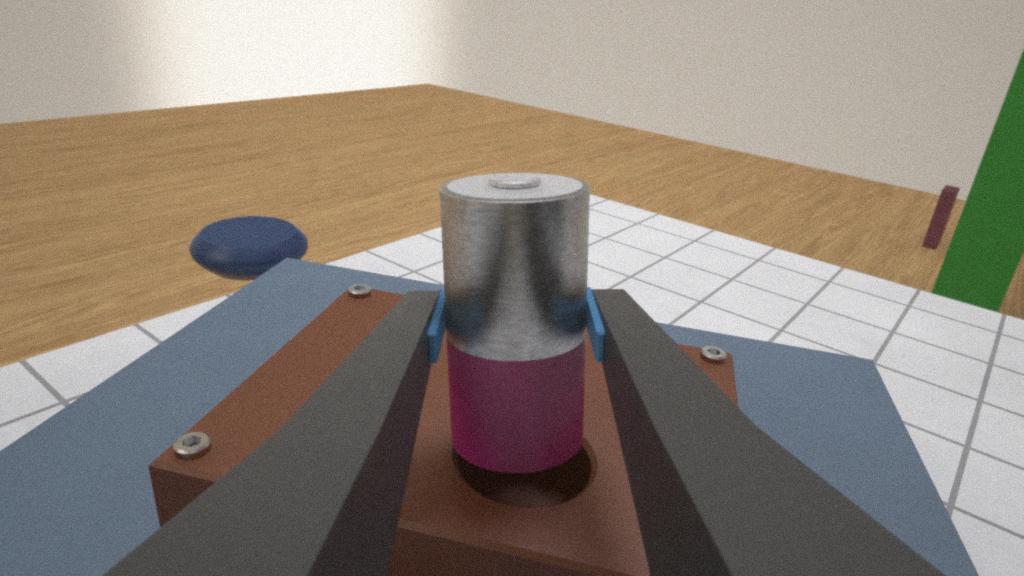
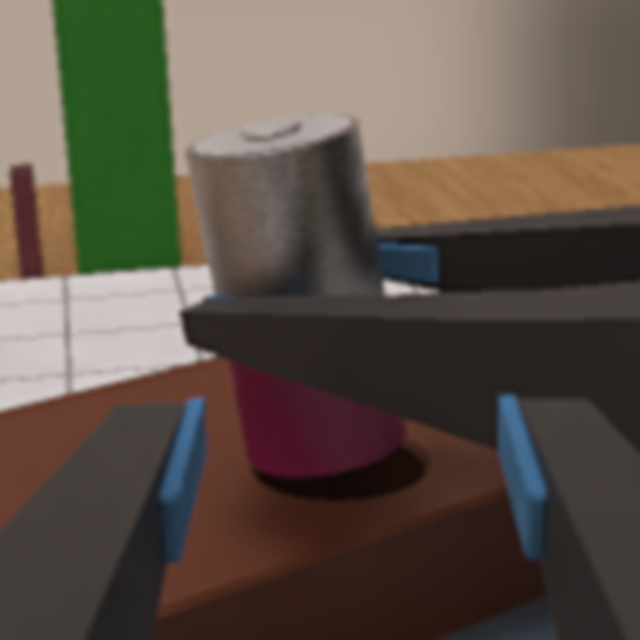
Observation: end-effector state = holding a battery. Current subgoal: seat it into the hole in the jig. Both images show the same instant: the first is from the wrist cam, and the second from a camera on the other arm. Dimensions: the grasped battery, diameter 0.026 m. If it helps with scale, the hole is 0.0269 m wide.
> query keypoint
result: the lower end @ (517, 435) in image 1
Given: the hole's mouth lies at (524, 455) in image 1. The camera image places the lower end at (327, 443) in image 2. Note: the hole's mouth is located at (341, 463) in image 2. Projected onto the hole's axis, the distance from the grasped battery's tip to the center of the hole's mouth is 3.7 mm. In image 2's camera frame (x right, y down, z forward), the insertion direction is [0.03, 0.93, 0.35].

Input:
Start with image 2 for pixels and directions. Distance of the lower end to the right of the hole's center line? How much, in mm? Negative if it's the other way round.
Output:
-2
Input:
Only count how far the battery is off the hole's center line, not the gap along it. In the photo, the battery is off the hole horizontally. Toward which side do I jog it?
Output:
The right side
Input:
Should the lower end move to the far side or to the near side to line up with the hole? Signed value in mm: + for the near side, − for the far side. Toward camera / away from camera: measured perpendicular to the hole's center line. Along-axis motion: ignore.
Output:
0
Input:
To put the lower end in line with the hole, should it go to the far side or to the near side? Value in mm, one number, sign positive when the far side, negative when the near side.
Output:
0
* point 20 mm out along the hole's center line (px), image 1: (533, 369)
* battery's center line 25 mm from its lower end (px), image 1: (516, 318)
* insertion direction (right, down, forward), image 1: [-0.08, 0.90, 0.42]
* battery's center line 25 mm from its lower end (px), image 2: (300, 294)
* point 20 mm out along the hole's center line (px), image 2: (337, 345)
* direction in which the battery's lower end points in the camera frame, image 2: [0.16, 0.92, 0.35]
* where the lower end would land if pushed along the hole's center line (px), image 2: (328, 464)
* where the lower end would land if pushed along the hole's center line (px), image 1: (515, 450)
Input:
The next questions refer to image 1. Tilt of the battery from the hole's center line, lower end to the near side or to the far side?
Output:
near side
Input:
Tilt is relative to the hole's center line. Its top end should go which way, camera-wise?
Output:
Toward the camera.
